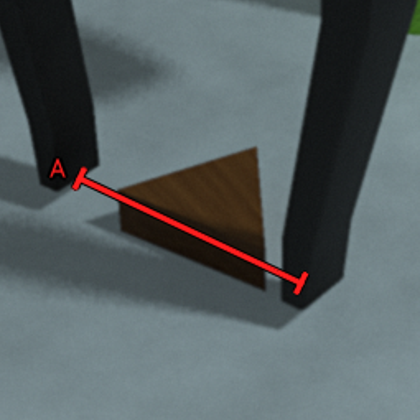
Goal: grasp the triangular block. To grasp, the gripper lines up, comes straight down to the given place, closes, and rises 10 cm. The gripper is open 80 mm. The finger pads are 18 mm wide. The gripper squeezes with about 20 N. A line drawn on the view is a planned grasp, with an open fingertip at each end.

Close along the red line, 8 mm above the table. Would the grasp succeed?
Yes
